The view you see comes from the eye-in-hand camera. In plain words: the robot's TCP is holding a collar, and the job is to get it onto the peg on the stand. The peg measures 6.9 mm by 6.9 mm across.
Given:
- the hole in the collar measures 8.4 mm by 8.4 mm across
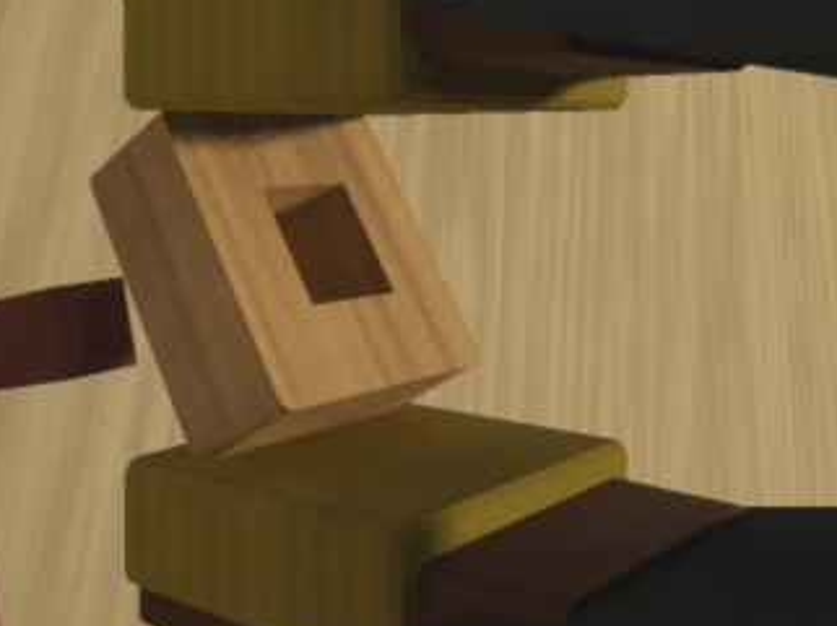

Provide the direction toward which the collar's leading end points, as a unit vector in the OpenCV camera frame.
[-0.63, 0.51, 0.58]
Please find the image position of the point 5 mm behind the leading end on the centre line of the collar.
(293, 266)
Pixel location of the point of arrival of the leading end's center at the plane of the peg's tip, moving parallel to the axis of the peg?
(135, 320)
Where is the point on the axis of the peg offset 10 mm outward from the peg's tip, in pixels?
(195, 308)
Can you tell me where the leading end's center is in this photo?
(247, 299)
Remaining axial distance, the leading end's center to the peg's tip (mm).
12.3 mm
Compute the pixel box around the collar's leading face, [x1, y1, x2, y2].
[82, 170, 396, 468]
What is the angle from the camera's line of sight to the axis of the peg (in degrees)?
38.7
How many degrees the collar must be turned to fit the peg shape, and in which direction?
1.8° counterclockwise
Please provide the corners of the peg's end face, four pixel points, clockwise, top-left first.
(76, 298), (123, 291), (133, 350), (86, 360)
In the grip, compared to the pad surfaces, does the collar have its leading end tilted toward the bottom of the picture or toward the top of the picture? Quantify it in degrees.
31.0° down
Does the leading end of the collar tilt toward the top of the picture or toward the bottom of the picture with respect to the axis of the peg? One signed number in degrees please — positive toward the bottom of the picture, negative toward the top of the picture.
18.6
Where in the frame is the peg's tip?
(105, 325)
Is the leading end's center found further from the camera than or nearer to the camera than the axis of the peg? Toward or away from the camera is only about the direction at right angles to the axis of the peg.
further
